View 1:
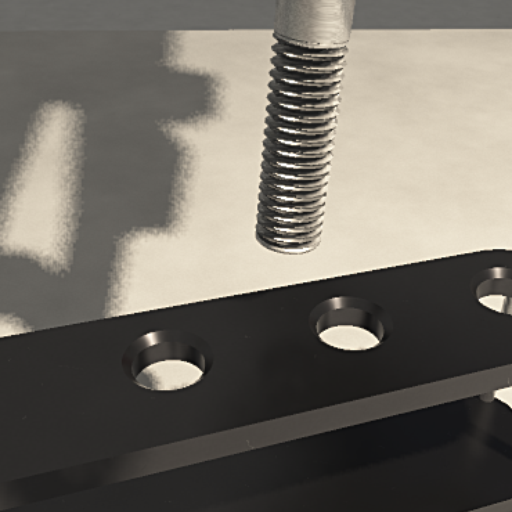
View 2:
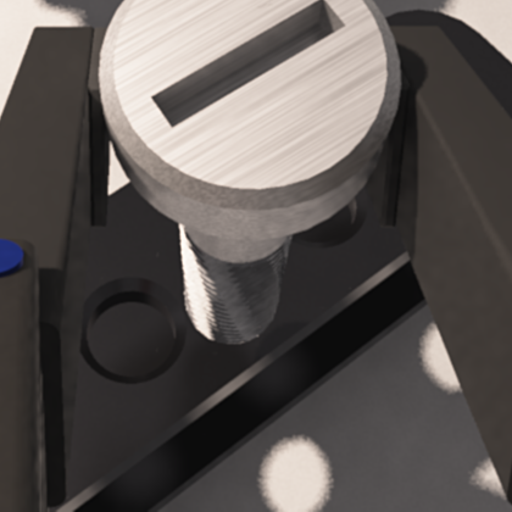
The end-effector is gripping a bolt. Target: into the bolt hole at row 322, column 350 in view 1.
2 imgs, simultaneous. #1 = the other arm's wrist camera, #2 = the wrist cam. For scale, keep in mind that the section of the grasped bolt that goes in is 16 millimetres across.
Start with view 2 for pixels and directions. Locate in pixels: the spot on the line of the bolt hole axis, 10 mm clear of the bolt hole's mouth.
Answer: [130, 309]

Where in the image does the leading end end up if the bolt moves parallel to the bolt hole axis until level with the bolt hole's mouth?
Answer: [224, 338]

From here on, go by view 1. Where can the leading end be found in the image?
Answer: [287, 239]

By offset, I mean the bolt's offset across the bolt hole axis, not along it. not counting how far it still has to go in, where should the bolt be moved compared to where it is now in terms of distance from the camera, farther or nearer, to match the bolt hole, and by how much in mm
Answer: nearer, 5 mm

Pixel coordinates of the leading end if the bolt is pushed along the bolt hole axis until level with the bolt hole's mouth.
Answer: [284, 303]

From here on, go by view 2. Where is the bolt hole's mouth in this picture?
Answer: [131, 329]

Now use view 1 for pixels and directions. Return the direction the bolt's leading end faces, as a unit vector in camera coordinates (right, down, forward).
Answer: [-0.12, 0.82, 0.55]

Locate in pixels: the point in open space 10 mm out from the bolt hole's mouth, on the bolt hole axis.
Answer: [354, 289]

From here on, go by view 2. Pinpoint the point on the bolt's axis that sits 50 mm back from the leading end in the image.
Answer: [238, 198]

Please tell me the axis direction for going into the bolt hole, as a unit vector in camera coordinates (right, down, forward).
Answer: [0.01, 0.54, 0.84]

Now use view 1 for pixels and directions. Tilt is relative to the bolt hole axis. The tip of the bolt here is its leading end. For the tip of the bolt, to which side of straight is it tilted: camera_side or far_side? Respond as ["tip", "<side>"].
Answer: ["tip", "camera_side"]

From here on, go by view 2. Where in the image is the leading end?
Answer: [230, 299]

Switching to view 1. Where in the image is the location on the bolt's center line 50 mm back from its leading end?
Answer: [313, 18]

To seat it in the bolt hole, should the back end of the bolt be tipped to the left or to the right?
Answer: left
